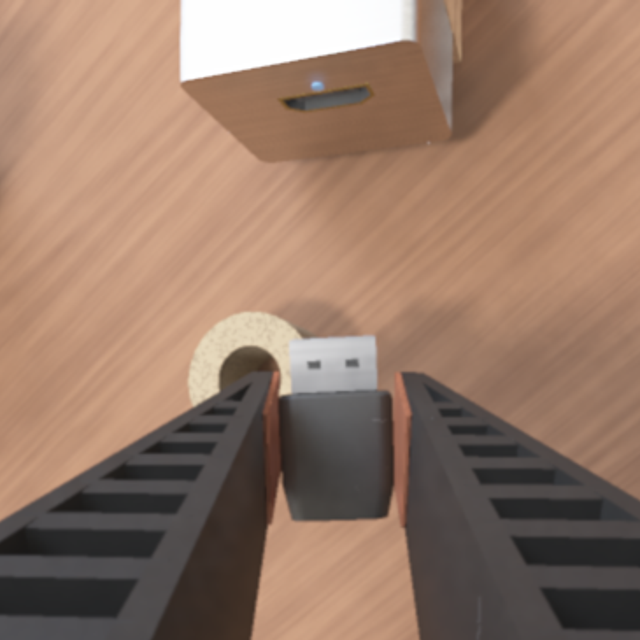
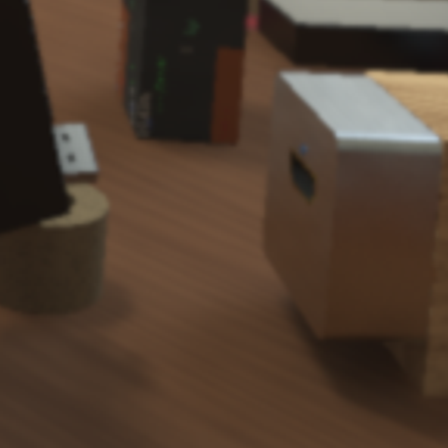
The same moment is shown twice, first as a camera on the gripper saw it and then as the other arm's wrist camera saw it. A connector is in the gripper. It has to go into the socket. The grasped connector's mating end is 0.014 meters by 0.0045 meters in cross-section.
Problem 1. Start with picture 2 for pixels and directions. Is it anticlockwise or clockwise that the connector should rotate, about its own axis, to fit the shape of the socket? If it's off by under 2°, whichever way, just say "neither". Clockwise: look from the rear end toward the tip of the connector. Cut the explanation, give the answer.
Anticlockwise
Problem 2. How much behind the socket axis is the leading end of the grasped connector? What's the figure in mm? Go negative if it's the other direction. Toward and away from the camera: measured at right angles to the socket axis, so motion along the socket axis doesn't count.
-3.0
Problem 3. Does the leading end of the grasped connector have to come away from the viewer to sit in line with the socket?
Yes
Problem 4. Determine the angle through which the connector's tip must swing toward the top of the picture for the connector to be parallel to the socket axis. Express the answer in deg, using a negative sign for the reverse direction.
-6
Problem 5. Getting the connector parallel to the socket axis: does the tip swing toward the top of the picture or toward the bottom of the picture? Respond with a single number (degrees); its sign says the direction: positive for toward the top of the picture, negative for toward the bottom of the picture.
-6
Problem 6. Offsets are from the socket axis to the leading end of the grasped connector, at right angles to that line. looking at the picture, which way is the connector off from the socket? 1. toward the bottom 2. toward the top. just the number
2
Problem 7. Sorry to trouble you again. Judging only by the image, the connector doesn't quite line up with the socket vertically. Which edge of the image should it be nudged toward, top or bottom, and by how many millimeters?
Bottom, 2.1 mm
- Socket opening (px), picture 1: (327, 99)
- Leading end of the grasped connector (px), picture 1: (332, 338)
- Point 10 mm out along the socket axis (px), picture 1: (327, 157)
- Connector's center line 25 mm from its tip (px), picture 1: (338, 487)
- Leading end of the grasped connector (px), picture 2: (90, 156)
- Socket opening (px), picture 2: (302, 177)
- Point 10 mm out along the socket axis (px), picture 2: (250, 175)
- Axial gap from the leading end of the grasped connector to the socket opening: 41.5 mm
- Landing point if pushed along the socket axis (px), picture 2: (306, 166)
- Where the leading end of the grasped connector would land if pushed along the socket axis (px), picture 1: (334, 89)
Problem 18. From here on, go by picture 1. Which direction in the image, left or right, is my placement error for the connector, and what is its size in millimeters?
Right, 1.1 mm
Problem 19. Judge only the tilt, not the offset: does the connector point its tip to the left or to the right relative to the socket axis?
Left
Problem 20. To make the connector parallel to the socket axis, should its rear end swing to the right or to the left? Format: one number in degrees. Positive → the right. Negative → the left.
-3
